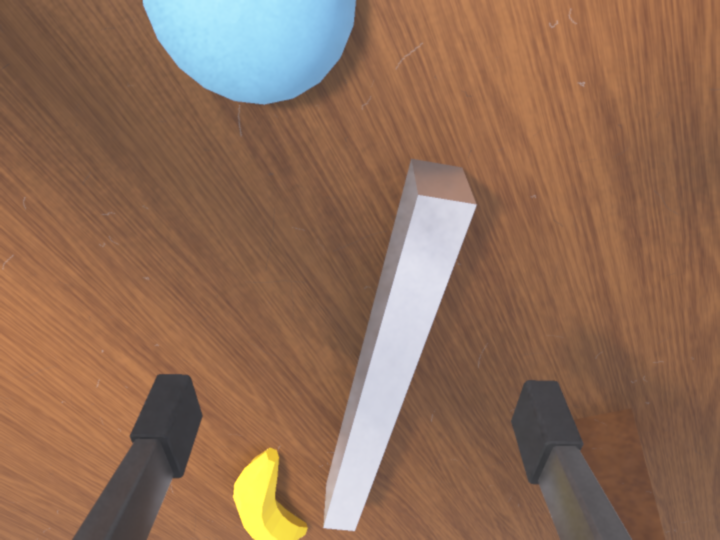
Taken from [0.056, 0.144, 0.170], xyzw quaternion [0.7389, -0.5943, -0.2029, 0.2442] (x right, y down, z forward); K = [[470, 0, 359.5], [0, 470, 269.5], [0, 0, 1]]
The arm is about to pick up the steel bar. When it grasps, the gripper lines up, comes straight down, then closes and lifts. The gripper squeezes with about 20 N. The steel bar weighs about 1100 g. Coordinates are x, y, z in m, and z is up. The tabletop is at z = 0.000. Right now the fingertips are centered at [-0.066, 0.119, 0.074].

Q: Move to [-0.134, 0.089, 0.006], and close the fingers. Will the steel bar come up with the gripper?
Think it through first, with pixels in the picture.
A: Open fingertips: [290, 379] and [484, 382]
Their height above the table: 0.006 m
Way in: clear.
The fingers overlap it by 0.023 m from their tips.
Width at the pads: 0.022 m
Once gripped, the pads press on it about 5° from head-on.
Weight: about 1100 g
Center of mass: [375, 391], 0.002 m horizontally from the middle of where it's gripped
The pads can hold that.
Answer: Yes.

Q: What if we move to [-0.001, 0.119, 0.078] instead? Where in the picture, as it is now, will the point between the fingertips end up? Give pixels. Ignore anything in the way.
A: [417, 241]

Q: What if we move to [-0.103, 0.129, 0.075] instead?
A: [311, 459]

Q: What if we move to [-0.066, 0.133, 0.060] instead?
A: [319, 358]
